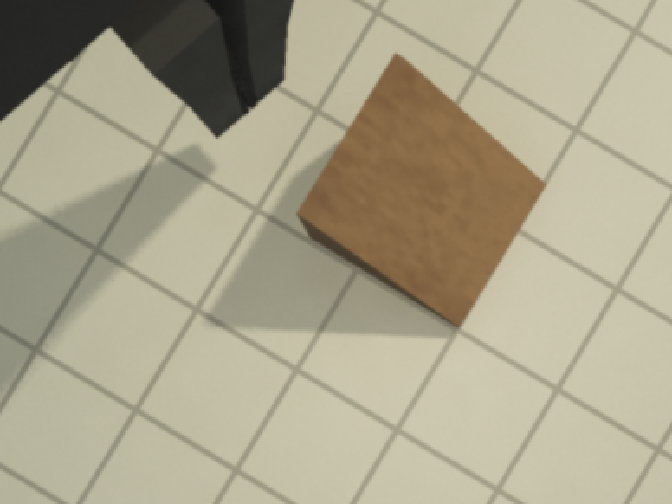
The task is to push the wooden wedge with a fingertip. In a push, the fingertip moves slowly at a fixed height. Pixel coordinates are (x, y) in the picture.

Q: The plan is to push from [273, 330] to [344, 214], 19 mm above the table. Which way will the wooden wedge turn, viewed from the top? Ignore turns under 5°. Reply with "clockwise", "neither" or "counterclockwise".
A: clockwise
